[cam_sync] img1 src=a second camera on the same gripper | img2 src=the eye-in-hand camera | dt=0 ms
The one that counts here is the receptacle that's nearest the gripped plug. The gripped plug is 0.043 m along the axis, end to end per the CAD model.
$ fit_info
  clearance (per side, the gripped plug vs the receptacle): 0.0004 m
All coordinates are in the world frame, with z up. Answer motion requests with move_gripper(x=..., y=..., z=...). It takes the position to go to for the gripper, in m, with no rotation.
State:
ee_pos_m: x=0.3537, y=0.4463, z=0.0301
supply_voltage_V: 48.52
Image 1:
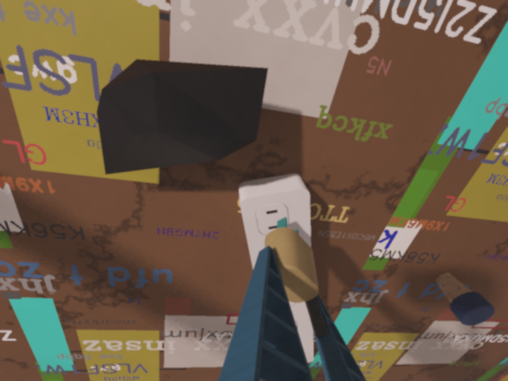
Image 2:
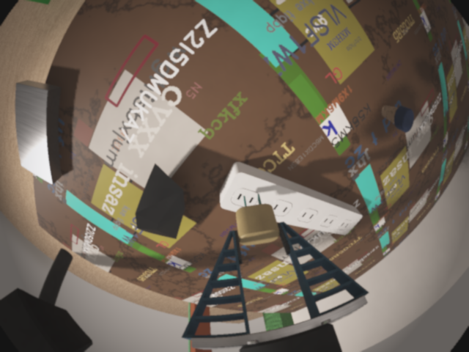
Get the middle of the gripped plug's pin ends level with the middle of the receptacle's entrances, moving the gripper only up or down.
move_gripper(x=0.3537, y=0.4463, z=0.0229)
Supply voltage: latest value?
48.52 V
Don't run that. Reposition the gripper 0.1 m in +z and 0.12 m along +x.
move_gripper(x=0.4737, y=0.4463, z=0.1301)
